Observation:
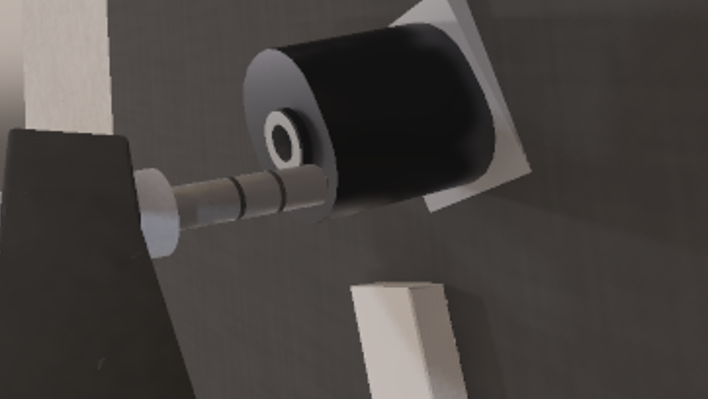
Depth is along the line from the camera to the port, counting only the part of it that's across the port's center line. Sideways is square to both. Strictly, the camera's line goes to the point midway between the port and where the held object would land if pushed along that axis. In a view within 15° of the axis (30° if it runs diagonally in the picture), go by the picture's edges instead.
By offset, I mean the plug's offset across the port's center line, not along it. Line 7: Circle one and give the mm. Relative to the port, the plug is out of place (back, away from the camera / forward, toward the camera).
Forward, toward the camera, 11.6 mm

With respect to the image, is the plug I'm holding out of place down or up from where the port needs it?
down

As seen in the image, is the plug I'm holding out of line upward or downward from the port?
downward

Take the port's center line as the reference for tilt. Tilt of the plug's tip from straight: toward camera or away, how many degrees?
Away, 6°

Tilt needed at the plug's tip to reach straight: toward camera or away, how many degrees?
Toward, 6°

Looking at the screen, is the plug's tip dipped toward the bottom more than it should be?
Yes
